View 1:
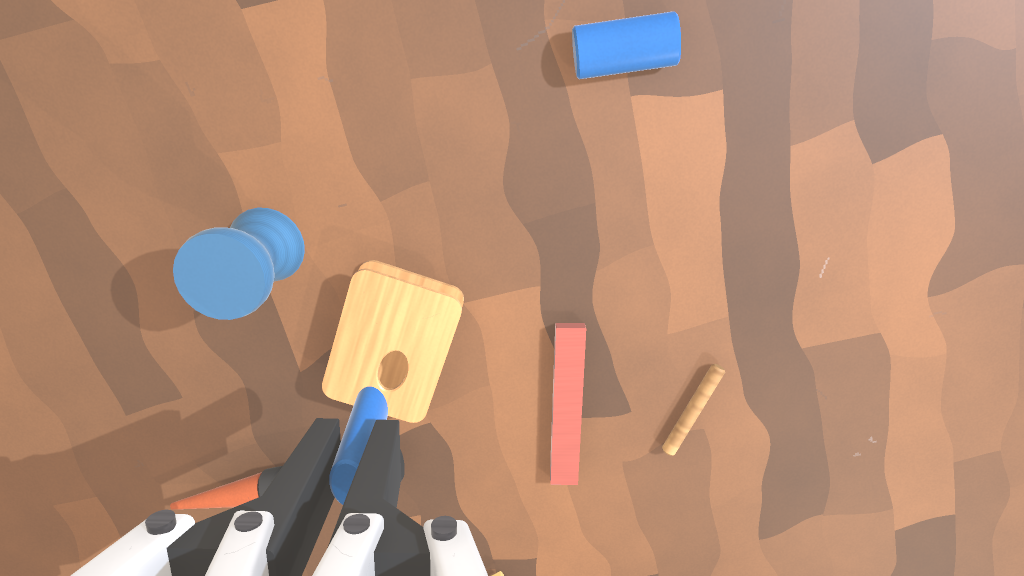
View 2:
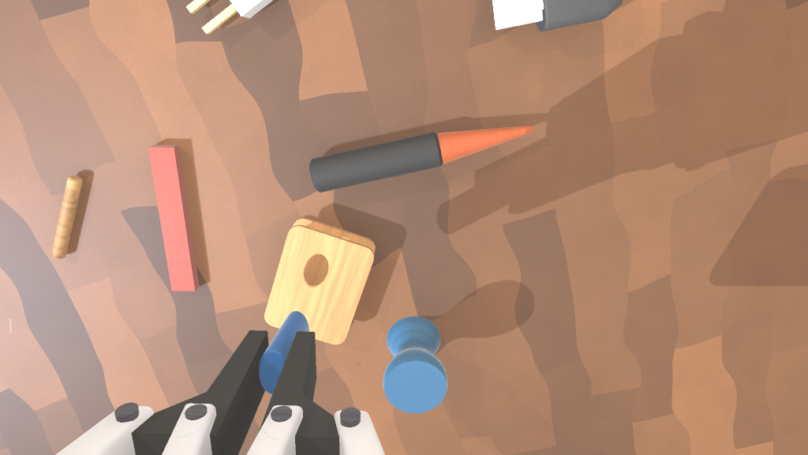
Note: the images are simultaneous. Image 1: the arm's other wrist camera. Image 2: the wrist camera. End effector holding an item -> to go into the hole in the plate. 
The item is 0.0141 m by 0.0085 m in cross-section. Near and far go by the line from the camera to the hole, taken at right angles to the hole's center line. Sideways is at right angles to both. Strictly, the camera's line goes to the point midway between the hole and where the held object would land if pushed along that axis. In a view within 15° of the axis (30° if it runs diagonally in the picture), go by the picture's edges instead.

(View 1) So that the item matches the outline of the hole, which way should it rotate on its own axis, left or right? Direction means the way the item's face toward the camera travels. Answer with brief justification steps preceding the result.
Across its tip, its midline runs from (358, 407) to (385, 407)
Matched to the hole, that would run from (358, 403) to (385, 410)
So it's rolled about 18° left
Answer: Right

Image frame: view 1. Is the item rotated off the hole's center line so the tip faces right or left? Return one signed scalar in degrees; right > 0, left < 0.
-4

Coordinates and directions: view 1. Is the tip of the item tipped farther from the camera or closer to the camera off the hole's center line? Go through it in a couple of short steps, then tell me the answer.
If it were straight, the item would be seen about 32° from end-on
It's seen about 38° from end-on
Its tail end leans 38 - 32 = 6° farther from the camera, so its tip points closer to the camera
Answer: Closer

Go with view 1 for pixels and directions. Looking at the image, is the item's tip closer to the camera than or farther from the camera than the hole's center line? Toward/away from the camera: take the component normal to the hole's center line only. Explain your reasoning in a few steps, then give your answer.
View 1: tip at (372, 407), hole at (392, 371)
View 2: tip at (296, 329), hole at (316, 270)
Let g be the gap along the axis, d the offset away from view 1's camera, and s the offset to the right in view 1
s ≈ -1.4 mm
In view 1 it looks 10.5 mm out along the axis: 0.48 g + 0.88 d + 0.01 s = 10.5
In view 2 it looks 20.6 mm out along the axis: 0.44 g - 0.9 d = 20.6
Solving: g = 33.7 mm, d = -6.4 mm
Answer: Closer

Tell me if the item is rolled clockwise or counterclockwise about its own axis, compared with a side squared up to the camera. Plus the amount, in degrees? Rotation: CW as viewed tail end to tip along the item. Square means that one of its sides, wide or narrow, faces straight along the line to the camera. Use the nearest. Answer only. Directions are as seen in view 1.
Counterclockwise, 17°
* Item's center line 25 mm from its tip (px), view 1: (351, 474)
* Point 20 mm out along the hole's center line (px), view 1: (379, 403)
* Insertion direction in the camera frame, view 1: [0.00, -0.33, 0.94]
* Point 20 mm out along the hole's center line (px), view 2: (306, 293)
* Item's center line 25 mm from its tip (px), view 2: (276, 367)
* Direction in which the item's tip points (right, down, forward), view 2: [0.02, -0.22, 0.98]
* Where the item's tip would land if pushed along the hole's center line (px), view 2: (314, 285)
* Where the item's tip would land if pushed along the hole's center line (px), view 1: (394, 352)

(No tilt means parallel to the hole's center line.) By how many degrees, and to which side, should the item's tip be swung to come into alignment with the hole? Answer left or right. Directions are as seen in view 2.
4 degrees, left

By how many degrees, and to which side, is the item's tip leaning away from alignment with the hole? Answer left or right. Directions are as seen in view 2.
4 degrees, right

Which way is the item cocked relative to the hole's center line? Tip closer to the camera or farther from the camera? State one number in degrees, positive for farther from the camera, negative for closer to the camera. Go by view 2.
6

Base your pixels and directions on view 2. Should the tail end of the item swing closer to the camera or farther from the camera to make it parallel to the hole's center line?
Farther
